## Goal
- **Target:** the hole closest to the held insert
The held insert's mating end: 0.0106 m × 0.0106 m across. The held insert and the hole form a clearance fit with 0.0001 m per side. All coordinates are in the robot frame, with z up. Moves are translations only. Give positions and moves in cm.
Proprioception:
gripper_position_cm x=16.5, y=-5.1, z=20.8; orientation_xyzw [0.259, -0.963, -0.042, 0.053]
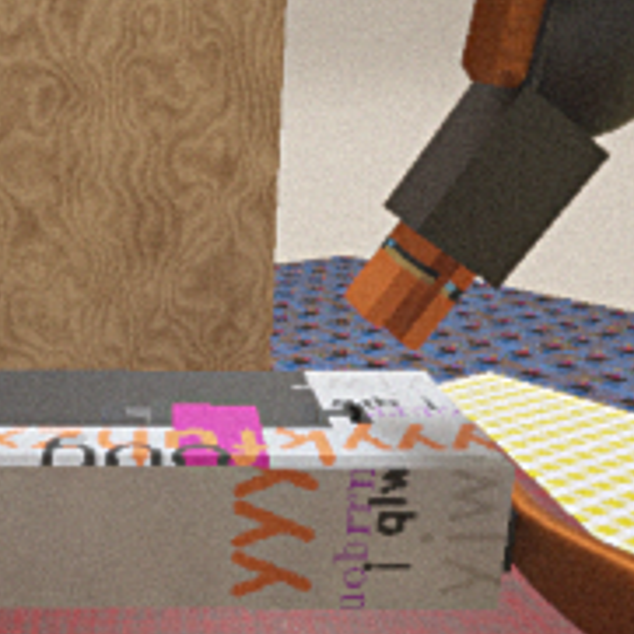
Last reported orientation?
[0.259, -0.963, -0.042, 0.053]

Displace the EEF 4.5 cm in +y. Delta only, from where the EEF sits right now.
x=0.0, y=4.5, z=0.0
